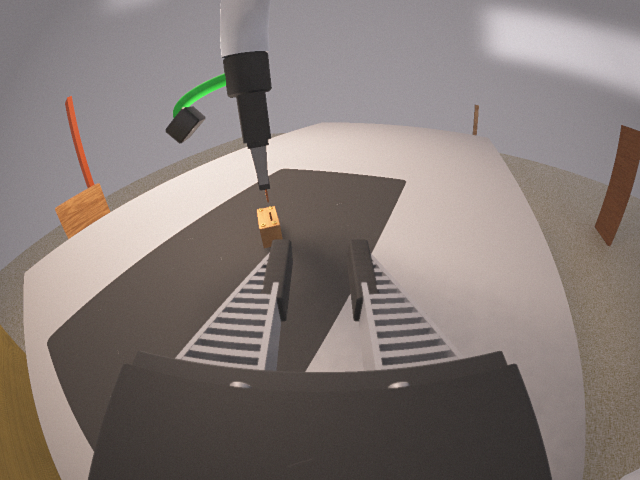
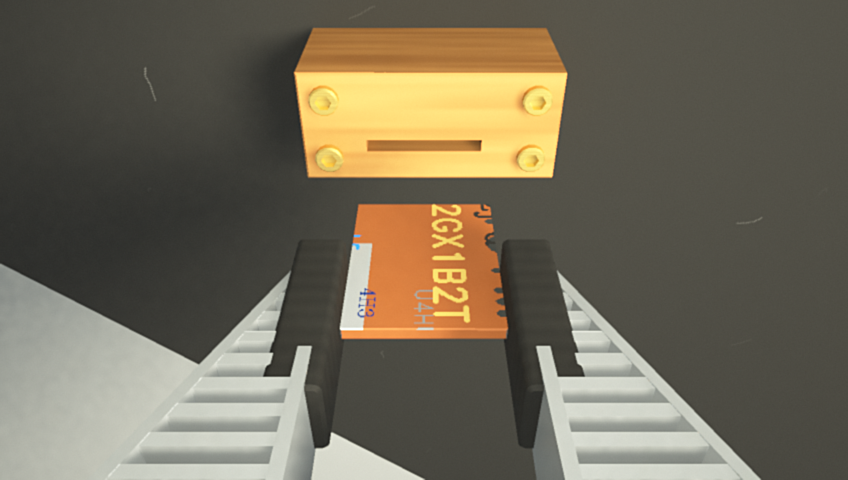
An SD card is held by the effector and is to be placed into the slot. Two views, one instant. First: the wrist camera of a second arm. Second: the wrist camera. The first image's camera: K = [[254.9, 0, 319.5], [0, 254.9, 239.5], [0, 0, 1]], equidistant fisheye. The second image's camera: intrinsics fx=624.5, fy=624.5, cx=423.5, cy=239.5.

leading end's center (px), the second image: [424, 208]
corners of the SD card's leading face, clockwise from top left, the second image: [358, 204], [489, 204], [488, 213], [359, 213]
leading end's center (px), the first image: [267, 198]
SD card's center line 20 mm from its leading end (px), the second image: [424, 279]
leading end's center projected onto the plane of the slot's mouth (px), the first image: [270, 216]
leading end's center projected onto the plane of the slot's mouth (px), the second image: [424, 145]
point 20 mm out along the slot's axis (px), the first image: [268, 201]
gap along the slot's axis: 24.1 mm
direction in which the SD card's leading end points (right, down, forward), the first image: [0.07, 0.83, 0.55]
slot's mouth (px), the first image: [270, 216]

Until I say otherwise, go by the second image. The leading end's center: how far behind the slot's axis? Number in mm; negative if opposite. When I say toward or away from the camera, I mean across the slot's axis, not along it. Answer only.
0.0

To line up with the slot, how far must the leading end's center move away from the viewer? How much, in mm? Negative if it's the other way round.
0.0
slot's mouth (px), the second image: [424, 145]
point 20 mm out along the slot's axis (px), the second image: [424, 196]
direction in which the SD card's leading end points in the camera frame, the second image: [0.00, -0.60, 0.80]
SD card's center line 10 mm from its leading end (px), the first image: [266, 191]
